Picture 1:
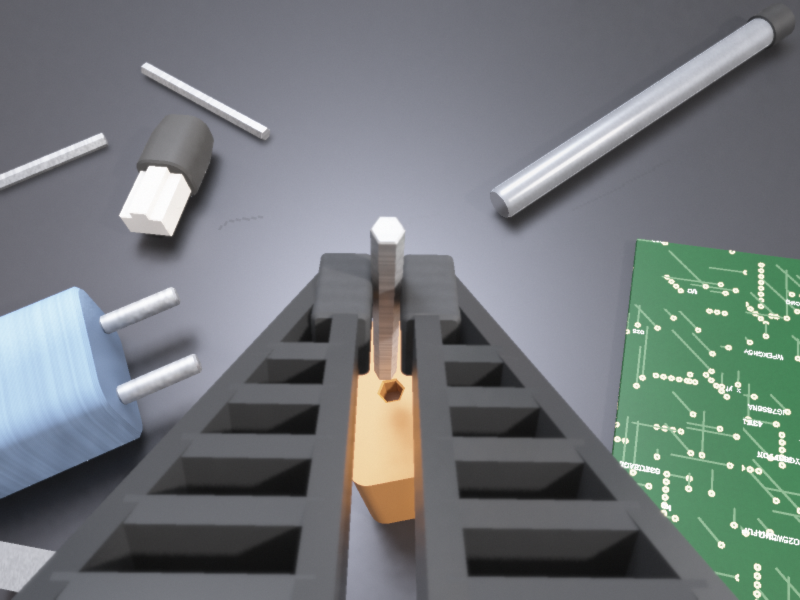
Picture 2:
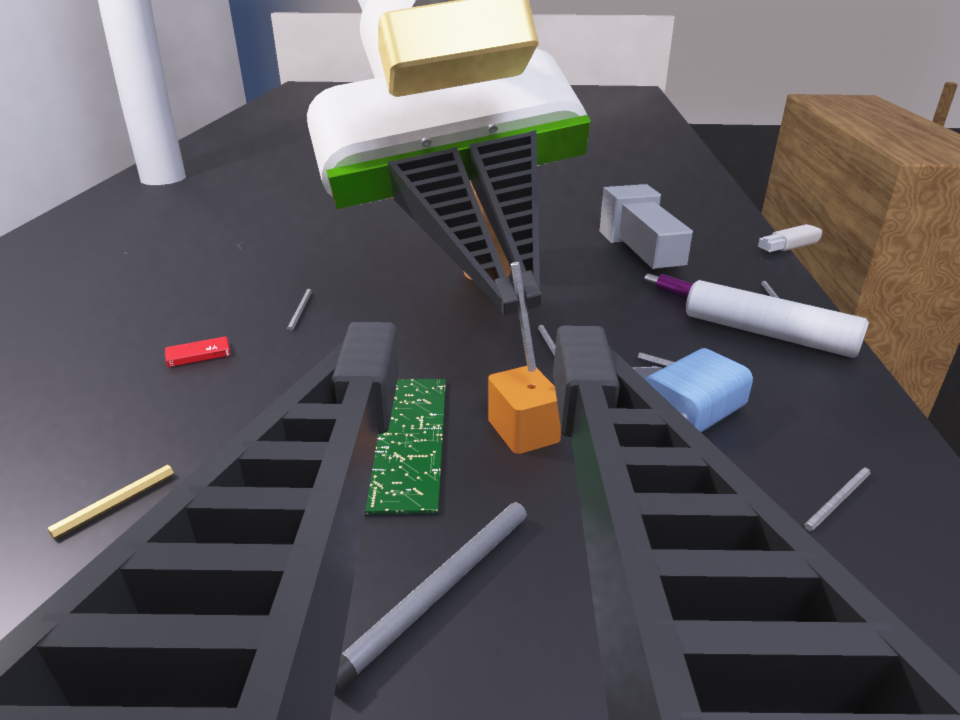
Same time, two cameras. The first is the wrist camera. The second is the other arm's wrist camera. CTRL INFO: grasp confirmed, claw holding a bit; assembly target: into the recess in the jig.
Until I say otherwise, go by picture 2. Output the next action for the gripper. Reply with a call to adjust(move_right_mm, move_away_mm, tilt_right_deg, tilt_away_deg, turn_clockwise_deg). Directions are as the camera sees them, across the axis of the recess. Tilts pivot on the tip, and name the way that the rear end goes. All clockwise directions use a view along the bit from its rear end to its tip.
adjust(0.1, -0.2, 10, -5, -10)
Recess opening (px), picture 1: (391, 390)
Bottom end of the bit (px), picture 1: (385, 371)
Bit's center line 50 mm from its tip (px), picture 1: (387, 235)
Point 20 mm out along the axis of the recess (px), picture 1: (375, 338)
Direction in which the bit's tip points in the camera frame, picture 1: [-0.02, 0.40, 0.92]
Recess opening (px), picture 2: (531, 386)
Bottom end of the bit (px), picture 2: (532, 370)
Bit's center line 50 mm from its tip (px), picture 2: (515, 266)
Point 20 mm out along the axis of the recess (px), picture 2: (533, 348)
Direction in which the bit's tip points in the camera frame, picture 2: [0.17, 0.89, 0.42]
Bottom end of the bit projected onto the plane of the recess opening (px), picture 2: (531, 385)
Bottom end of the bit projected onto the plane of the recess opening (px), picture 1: (391, 391)
